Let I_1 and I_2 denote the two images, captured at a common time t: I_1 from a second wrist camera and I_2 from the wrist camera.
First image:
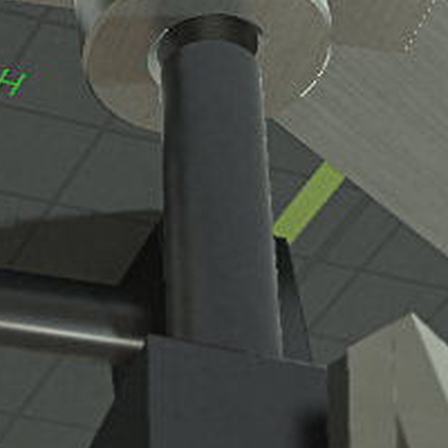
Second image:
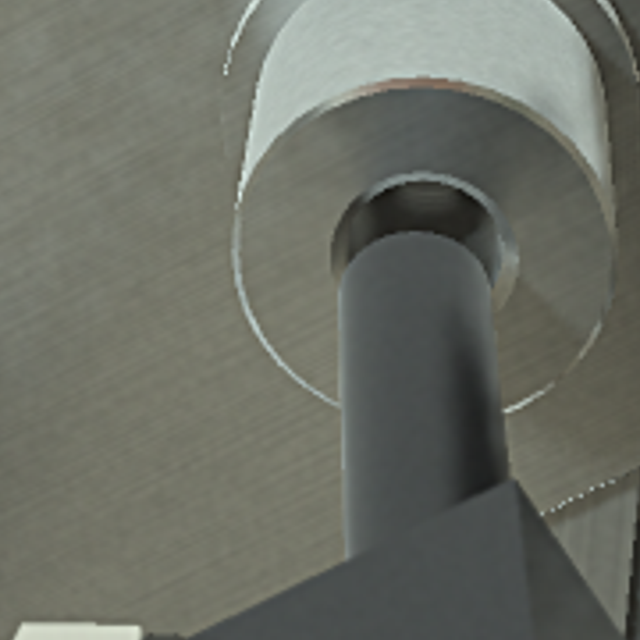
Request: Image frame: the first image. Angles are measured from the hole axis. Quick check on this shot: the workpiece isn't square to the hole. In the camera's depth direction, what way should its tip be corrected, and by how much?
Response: Toward the camera, 2°

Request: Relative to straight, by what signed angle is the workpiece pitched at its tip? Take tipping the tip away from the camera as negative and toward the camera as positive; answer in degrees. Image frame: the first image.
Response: -2°

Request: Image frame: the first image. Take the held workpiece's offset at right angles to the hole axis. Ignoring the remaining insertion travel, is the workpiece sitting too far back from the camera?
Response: No.

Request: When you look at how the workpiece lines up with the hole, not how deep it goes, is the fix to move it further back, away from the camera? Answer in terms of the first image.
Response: Yes

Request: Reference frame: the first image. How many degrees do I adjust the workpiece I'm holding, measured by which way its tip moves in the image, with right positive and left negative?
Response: -6°

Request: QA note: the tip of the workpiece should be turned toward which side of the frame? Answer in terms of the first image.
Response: Left

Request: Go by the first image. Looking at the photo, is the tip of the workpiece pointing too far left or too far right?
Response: It's pointing too far right.
